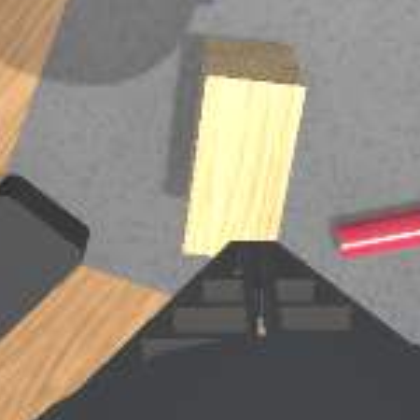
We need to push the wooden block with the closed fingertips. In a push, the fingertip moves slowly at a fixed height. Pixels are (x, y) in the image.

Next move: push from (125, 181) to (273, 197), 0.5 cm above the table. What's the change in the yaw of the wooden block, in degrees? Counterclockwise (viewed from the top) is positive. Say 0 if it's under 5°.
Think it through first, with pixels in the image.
In the image, it goes mostly right.
The center of mass is at (238, 147). Projected to the push's height, it's at (237, 129).
The push's line passes below the center of mass.
Pushing right, below the center of mass, turns it counterclockwise.
Answer: 62
